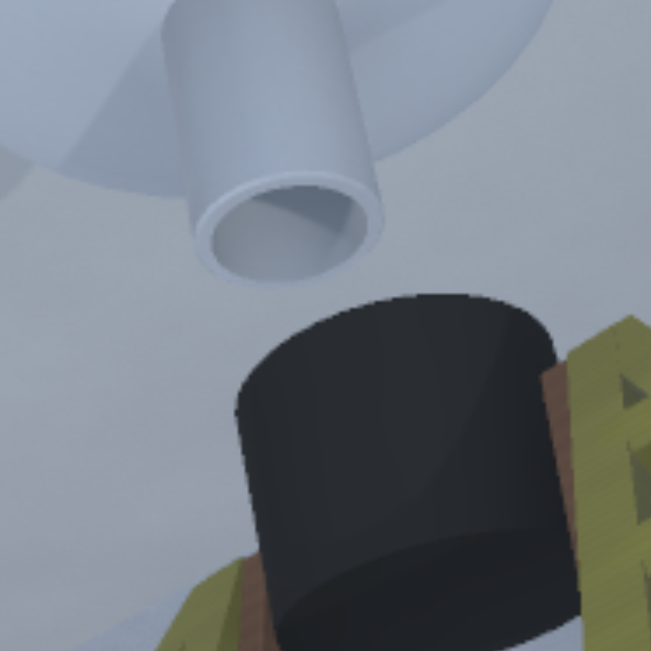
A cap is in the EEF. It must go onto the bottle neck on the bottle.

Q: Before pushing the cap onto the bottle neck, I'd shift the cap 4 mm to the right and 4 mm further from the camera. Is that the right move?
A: Not yet. That move goes the wrong way. Shift the cap 4 mm to the left and 4 mm further from the camera. Then guide it straight on.
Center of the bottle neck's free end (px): [290, 236]
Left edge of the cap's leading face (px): [236, 419]
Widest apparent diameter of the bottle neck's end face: 193 px
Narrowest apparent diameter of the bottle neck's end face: 114 px
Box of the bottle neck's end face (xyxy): [193, 174, 384, 291]
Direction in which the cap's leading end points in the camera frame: [-0.20, -0.87, 0.45]
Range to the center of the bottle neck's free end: 9.0 cm
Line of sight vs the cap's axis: 61°
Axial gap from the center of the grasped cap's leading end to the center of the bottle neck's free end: 13 mm
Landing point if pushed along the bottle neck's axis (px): [351, 186]
